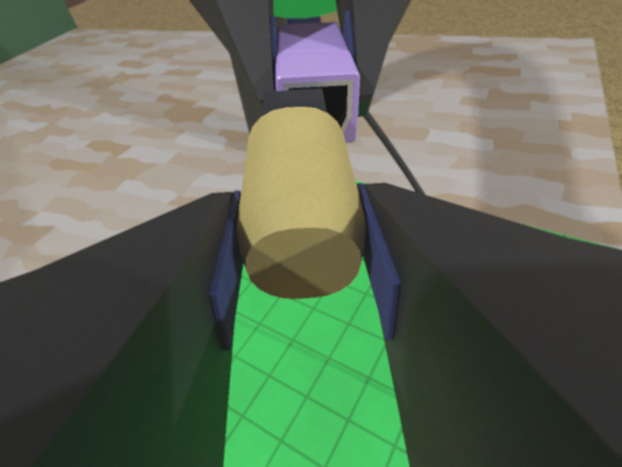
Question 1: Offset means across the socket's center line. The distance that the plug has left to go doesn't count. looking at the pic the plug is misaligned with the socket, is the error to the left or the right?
to the left
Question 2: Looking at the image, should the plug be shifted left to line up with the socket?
No
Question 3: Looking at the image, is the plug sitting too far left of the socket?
Yes
